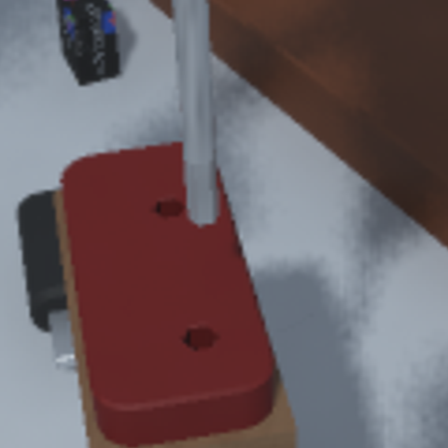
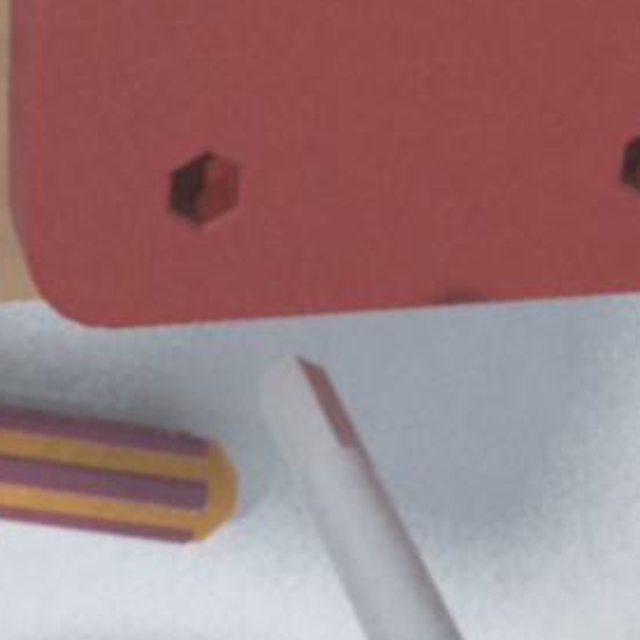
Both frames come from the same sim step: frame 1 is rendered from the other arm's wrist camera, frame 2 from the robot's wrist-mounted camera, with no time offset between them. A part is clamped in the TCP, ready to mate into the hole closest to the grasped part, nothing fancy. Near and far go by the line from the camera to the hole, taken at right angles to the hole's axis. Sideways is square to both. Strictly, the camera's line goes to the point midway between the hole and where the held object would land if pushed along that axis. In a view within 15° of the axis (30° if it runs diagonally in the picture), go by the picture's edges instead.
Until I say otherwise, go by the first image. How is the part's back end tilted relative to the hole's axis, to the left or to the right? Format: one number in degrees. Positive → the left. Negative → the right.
0.2

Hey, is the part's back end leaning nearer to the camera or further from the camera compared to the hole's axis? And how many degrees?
nearer, 0.5 deg

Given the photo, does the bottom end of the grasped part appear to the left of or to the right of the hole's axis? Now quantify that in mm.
right, 1.5 mm

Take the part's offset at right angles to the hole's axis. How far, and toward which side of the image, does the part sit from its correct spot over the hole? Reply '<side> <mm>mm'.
right 1.5mm
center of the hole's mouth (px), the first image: [200, 336]
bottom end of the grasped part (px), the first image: [203, 217]
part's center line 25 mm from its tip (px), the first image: [192, 49]
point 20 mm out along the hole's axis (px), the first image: [192, 225]
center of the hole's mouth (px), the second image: [206, 191]
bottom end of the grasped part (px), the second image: [290, 384]
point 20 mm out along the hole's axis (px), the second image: [286, 350]
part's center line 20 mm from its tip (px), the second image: [390, 591]
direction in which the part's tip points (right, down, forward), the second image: [-0.11, -0.58, 0.80]
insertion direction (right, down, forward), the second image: [-0.12, -0.59, 0.80]
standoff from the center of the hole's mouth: 21.1 mm
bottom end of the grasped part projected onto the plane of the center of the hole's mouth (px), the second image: [205, 215]
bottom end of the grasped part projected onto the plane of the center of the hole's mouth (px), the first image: [211, 334]

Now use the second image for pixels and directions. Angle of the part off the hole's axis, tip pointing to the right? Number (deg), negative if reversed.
0.3
